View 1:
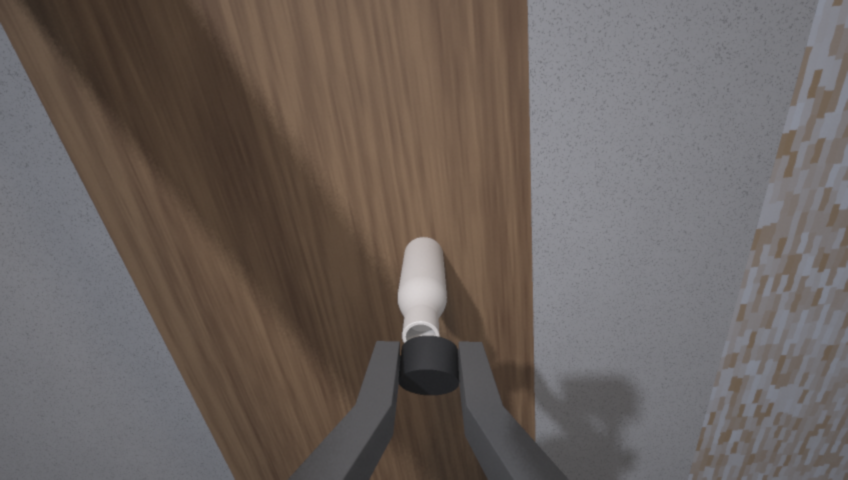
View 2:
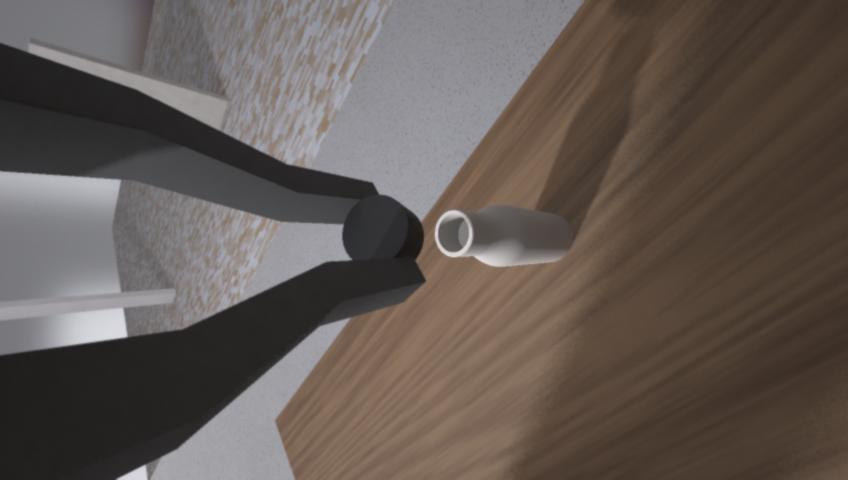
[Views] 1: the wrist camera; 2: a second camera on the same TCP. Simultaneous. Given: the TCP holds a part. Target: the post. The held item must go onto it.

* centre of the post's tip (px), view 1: [420, 337]
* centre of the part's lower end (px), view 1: [429, 349]
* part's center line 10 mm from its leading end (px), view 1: [428, 374]
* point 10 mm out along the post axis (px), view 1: [420, 352]
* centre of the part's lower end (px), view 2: [393, 239]
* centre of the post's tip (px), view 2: [452, 233]
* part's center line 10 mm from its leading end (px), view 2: [378, 232]
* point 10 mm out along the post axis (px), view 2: [435, 232]
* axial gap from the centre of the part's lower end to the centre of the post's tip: 20 mm
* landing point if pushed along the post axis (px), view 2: [431, 240]
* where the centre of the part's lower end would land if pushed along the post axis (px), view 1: [429, 319]
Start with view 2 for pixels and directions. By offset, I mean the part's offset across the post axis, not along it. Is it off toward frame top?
No
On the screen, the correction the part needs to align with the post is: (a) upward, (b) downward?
(a) upward
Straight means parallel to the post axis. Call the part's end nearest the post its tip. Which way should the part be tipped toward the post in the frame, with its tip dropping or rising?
rising
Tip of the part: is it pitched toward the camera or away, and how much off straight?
Away, 18°
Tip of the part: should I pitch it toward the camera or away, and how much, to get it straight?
Toward, 18°
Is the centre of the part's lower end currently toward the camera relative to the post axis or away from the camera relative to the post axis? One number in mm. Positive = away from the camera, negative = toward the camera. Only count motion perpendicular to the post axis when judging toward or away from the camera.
10
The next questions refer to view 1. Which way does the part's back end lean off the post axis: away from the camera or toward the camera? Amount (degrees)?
22° away
